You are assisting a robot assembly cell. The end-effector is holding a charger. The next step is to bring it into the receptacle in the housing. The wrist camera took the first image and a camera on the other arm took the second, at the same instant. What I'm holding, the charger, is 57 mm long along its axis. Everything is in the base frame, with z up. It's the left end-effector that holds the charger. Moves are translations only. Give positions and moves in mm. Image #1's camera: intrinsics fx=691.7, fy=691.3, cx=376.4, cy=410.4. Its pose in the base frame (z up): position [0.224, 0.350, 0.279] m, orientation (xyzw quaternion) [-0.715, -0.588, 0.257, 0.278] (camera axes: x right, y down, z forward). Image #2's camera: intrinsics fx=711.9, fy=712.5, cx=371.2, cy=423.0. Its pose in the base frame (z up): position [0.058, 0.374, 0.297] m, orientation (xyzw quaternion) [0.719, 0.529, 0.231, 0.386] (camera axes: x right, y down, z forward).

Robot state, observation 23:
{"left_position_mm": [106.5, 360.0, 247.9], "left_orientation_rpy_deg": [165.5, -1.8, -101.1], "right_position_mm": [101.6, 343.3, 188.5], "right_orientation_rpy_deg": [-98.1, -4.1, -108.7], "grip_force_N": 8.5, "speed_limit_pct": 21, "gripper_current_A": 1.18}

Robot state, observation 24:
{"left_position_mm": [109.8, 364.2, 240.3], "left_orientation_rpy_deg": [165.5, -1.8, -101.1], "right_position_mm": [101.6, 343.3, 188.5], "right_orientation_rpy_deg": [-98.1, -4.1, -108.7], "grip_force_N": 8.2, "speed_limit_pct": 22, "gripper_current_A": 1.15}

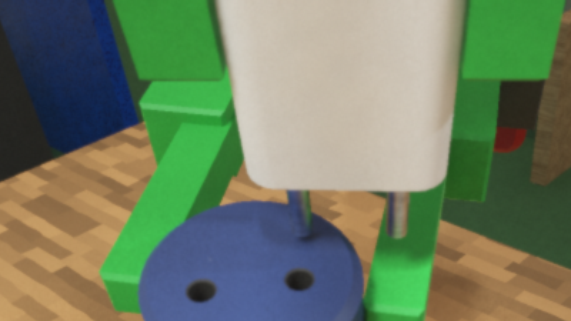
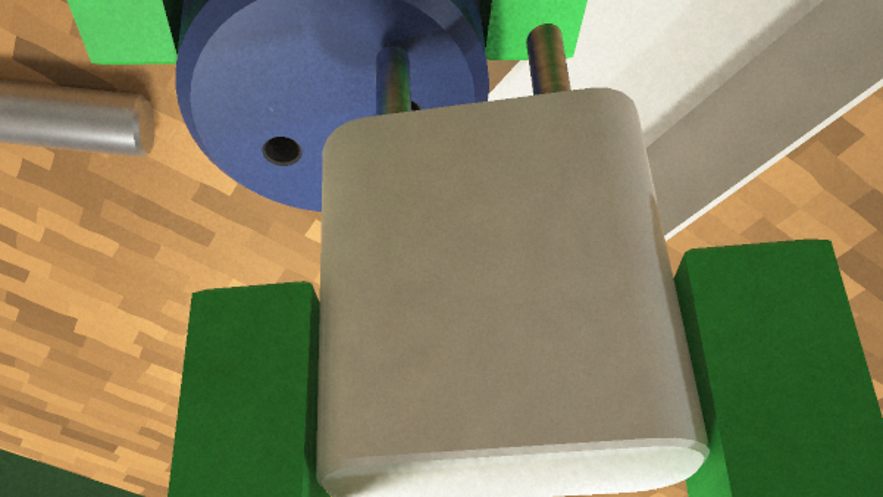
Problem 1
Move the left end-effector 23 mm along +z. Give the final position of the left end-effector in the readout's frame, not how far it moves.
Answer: [109.8, 364.2, 263.3]
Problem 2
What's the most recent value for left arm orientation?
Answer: [165.5, -1.8, -101.1]
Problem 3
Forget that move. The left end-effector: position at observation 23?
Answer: [106.5, 360.0, 247.9]
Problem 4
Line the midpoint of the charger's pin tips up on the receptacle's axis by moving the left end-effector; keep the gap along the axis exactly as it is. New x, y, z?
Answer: [118.7, 343.3, 238.4]
